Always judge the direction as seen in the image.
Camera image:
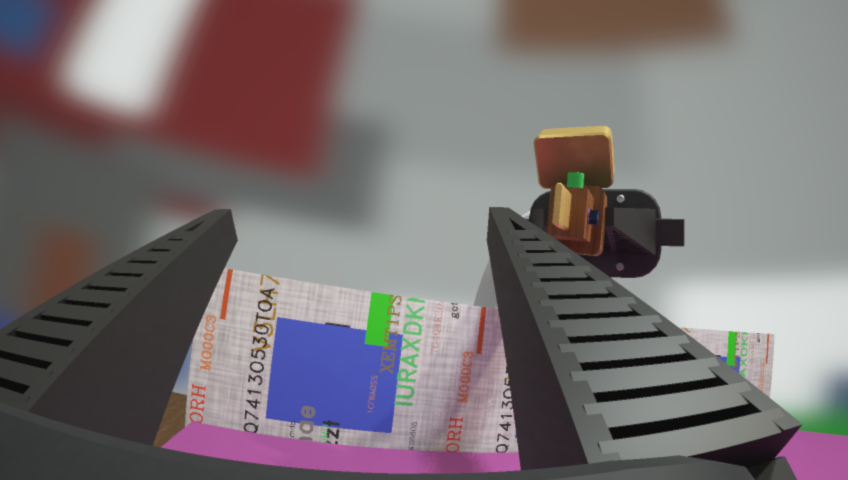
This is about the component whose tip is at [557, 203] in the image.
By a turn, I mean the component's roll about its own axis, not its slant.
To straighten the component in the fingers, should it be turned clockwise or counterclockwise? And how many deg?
counterclockwise, 4.8 deg
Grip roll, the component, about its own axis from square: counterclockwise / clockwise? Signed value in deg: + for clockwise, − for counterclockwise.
+4.8
